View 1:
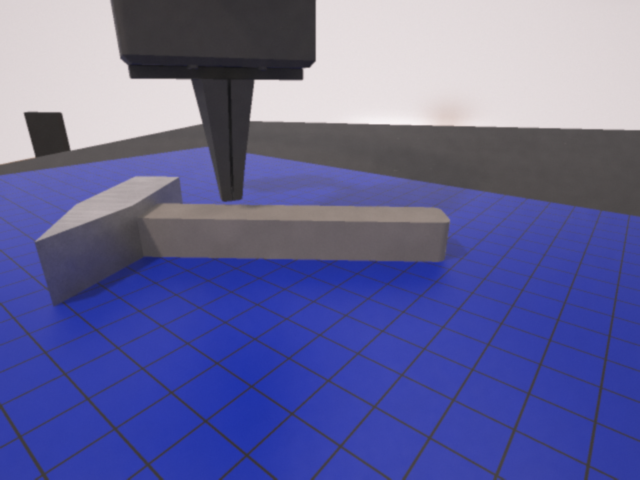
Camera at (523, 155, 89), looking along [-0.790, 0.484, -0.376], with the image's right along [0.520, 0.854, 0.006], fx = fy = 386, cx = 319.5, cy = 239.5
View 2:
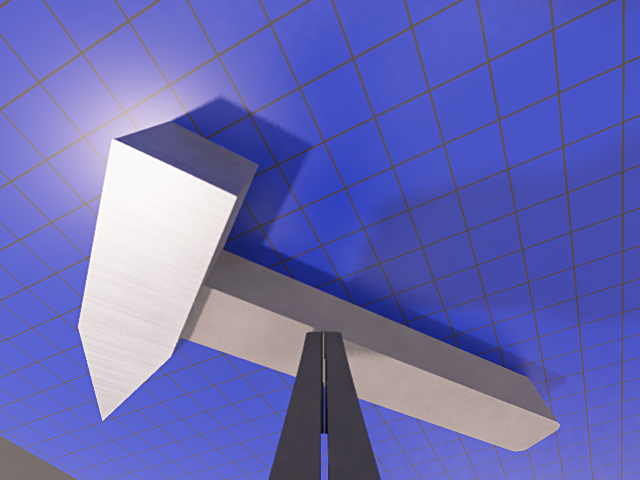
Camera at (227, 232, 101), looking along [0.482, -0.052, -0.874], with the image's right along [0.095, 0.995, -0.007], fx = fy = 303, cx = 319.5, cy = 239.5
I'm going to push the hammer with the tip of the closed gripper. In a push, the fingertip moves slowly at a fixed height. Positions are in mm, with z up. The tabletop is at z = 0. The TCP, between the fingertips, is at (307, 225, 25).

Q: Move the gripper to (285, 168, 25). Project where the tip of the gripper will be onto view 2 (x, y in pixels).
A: (143, 297)

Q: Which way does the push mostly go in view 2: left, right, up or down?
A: left

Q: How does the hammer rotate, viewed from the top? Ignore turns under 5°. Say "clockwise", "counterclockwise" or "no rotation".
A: no rotation

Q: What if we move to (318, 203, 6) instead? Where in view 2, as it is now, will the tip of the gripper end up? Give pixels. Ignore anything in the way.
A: (274, 322)

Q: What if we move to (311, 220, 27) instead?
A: (308, 349)

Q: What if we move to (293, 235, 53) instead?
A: (356, 378)
